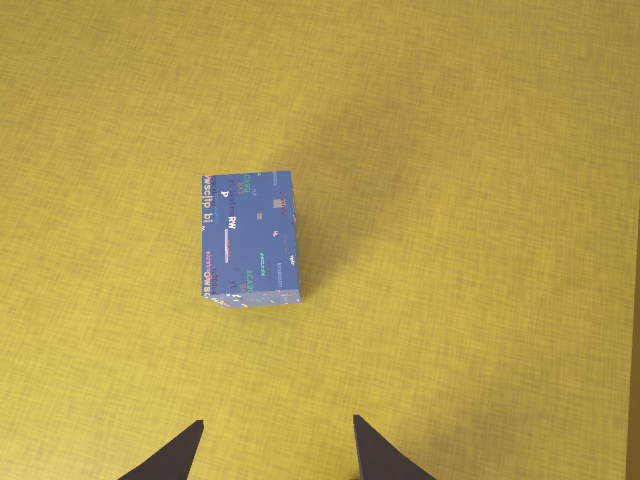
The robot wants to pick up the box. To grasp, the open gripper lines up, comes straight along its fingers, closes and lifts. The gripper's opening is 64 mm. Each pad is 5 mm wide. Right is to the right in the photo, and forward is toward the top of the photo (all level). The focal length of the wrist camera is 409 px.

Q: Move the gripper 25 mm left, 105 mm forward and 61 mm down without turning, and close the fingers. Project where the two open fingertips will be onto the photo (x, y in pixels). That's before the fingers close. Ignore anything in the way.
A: (202, 229) and (302, 226)

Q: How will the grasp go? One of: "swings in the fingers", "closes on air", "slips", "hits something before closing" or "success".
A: success
